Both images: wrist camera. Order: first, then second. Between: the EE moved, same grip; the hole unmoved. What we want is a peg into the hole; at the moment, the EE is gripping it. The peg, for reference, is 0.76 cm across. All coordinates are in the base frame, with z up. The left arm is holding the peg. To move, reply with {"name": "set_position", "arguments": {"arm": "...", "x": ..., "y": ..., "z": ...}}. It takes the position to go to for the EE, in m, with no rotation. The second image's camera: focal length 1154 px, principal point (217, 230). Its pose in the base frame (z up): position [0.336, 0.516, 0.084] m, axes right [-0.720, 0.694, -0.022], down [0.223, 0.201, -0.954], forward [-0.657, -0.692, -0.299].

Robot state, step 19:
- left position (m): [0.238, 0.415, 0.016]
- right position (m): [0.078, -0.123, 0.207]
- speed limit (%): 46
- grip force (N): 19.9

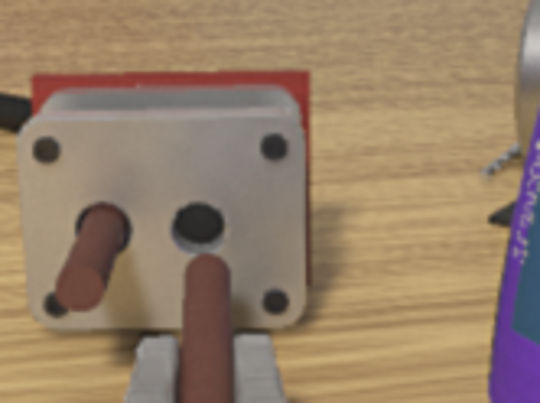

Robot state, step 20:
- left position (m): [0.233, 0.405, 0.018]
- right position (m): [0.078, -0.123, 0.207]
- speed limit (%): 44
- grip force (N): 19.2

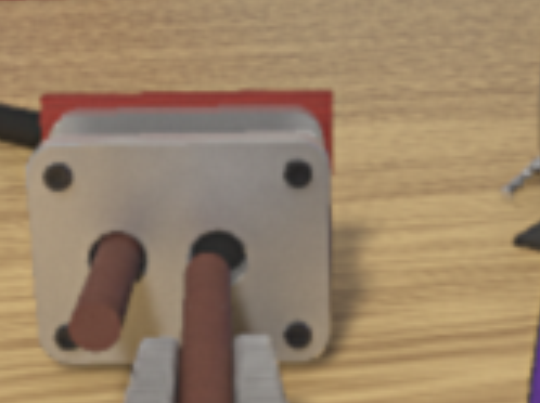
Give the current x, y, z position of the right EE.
[0.078, -0.123, 0.207]

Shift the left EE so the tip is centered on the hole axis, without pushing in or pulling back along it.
{"name": "set_position", "arguments": {"arm": "left", "x": 0.232, "y": 0.406, "z": 0.019}}
